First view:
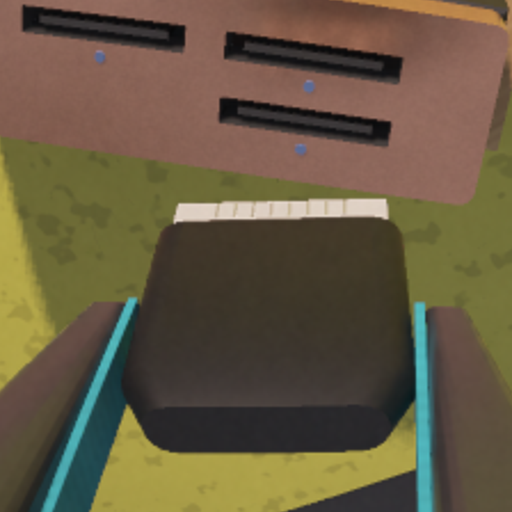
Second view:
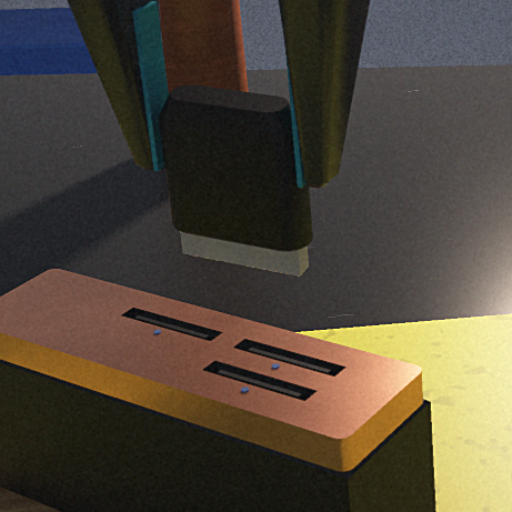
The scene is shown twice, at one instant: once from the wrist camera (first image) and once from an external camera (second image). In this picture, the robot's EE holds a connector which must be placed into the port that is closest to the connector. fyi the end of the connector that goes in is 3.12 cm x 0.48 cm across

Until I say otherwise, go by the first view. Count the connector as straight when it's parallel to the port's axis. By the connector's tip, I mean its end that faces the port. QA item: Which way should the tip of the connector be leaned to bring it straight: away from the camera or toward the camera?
The tip should be leaned 4° away from the camera.
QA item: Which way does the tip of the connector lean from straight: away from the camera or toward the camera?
The tip leans 4° toward the camera.
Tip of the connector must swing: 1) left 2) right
2
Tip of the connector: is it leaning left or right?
Left.
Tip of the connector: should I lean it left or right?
Right.
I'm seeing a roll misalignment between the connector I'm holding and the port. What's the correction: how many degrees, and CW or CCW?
9° CW
